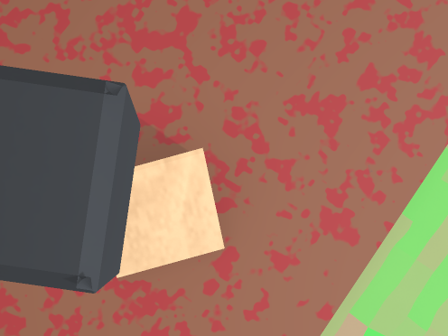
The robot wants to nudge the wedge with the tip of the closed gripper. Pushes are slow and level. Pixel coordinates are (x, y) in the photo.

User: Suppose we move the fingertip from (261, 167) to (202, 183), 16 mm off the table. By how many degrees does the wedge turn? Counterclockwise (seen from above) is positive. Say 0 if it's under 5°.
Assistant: 0
